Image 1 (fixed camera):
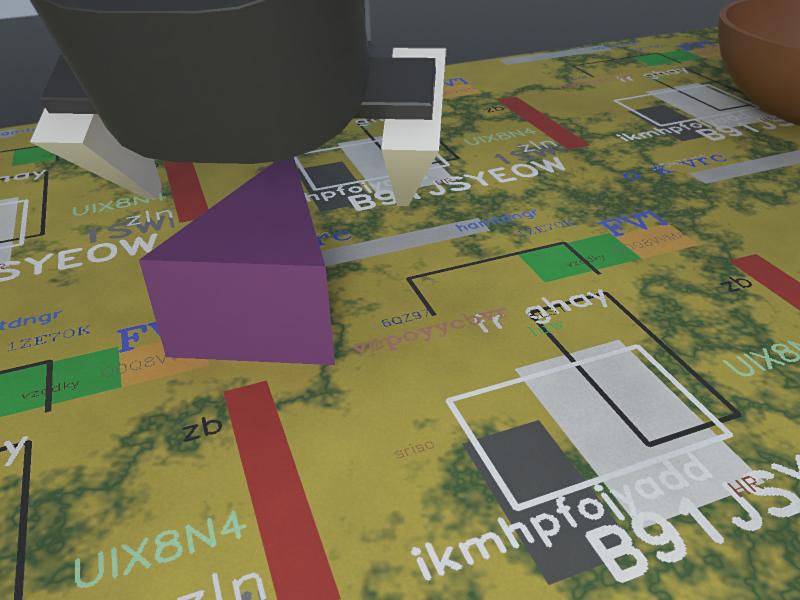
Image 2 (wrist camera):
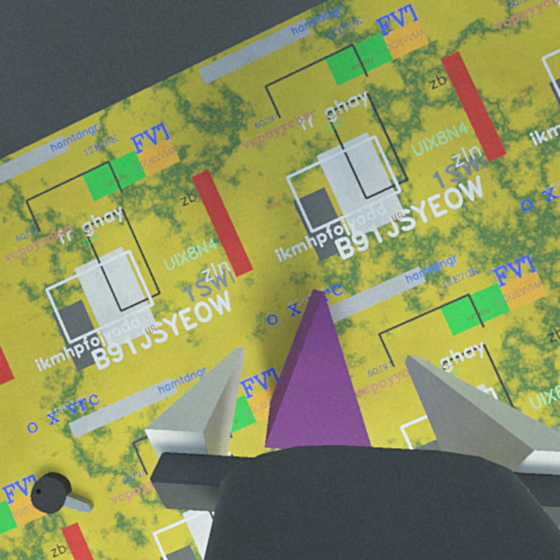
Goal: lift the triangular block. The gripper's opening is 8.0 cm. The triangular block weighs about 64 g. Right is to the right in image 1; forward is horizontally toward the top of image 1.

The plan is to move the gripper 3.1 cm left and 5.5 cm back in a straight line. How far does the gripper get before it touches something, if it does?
About 4.1 cm
